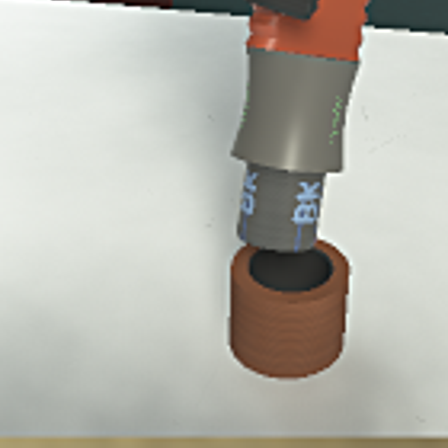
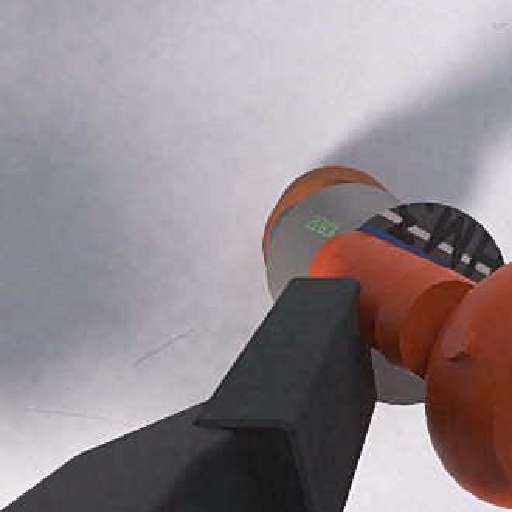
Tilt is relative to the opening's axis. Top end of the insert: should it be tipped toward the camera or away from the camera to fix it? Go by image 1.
toward

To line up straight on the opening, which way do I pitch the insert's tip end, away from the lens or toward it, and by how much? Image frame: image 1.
Away from the lens, 19°

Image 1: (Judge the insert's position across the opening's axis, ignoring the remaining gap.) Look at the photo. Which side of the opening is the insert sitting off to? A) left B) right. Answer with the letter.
A

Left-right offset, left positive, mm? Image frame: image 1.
5.1 mm

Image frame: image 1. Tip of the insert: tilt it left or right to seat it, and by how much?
Right by 6°

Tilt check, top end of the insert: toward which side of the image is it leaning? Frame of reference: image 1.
Right

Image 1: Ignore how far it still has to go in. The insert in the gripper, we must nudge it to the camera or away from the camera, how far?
Away from the camera, 2.2 mm.

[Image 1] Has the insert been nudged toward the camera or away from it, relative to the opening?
Toward it
